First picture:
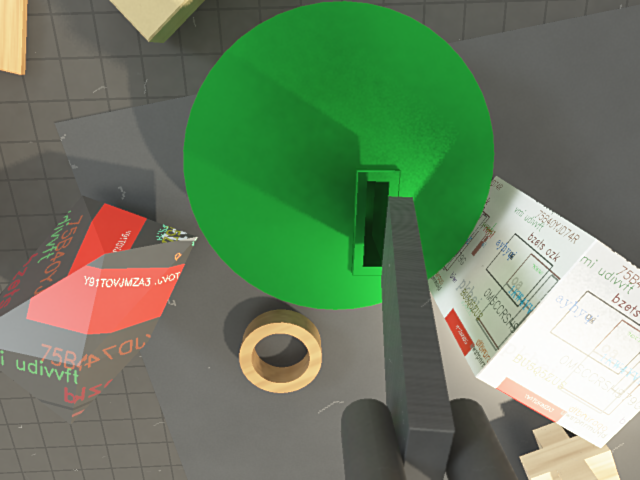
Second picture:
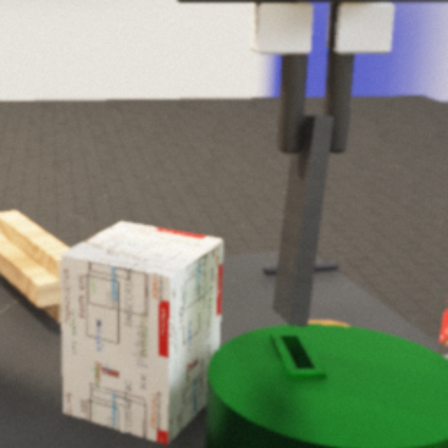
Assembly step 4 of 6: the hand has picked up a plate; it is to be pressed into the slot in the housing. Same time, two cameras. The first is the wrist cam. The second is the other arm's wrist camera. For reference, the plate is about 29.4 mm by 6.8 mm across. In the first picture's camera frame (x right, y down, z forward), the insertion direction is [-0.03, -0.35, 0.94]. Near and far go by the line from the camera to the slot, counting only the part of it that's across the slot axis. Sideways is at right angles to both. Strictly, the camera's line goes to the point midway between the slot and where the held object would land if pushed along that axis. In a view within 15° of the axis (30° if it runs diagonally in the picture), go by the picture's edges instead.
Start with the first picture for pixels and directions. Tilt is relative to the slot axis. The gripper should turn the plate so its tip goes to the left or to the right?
So the tip goes to the left.

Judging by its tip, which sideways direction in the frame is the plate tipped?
Right

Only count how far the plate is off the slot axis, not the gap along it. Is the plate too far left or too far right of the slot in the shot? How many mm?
Right, 4 mm

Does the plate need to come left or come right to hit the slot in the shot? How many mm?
Left, 4 mm

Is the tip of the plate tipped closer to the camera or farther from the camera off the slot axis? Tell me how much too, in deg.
closer, 7°

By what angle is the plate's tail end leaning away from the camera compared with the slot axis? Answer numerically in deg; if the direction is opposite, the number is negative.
7
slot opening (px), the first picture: (375, 225)
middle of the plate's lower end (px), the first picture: (395, 240)
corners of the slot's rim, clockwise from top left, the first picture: (367, 181), (389, 181), (383, 267), (362, 266)
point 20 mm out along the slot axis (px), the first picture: (384, 247)
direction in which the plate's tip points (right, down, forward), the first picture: [0.08, -0.52, 0.85]
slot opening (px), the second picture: (297, 351)
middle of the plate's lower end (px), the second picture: (289, 317)
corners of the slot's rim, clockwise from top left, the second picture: (279, 335), (297, 335), (315, 368), (296, 368)
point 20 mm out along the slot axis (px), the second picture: (300, 305)
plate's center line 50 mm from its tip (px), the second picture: (304, 191)
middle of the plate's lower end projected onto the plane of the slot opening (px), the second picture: (287, 352)
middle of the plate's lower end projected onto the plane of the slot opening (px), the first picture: (388, 224)

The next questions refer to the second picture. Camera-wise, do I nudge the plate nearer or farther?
farther

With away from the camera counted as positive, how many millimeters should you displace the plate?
1 mm
